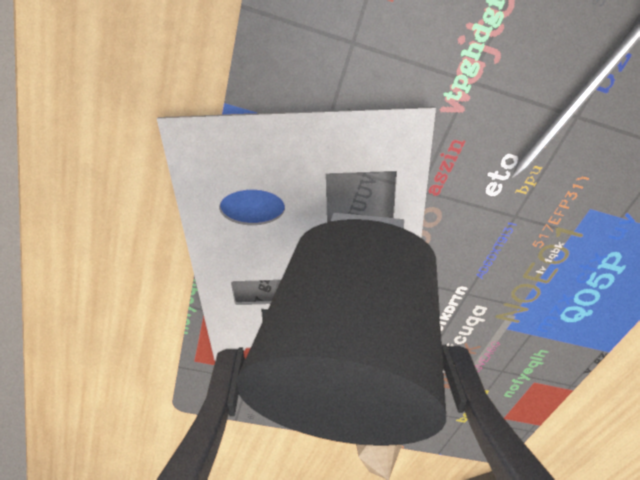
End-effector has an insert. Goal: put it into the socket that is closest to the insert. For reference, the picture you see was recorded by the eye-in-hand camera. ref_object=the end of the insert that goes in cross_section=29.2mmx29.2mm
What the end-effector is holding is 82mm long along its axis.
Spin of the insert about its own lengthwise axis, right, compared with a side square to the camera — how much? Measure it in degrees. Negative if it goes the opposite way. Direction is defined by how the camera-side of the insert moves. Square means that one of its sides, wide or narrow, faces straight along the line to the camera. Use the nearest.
-5.8
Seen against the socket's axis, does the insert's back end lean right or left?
Left
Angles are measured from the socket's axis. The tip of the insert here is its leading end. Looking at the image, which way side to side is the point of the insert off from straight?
Right
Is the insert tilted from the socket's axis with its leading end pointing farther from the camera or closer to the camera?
Farther
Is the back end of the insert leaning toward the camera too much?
Yes
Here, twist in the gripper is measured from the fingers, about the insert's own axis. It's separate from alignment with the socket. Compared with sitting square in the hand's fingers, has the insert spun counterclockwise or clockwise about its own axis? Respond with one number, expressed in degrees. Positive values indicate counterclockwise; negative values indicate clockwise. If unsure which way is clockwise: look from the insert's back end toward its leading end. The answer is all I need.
0.0
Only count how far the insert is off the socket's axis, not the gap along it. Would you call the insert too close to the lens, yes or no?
No
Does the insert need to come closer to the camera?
Yes.
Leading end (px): [366, 243]
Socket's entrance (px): [360, 203]
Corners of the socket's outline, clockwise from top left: [325, 173], [397, 170], [392, 232], [327, 234]
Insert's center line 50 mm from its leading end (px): [351, 323]
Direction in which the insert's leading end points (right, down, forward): [0.19, -0.52, 0.83]
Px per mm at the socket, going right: 2.1
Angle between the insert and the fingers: 12.0 degrees
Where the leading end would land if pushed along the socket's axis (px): [360, 213]
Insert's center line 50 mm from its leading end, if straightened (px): [383, 325]
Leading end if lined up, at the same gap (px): [366, 233]
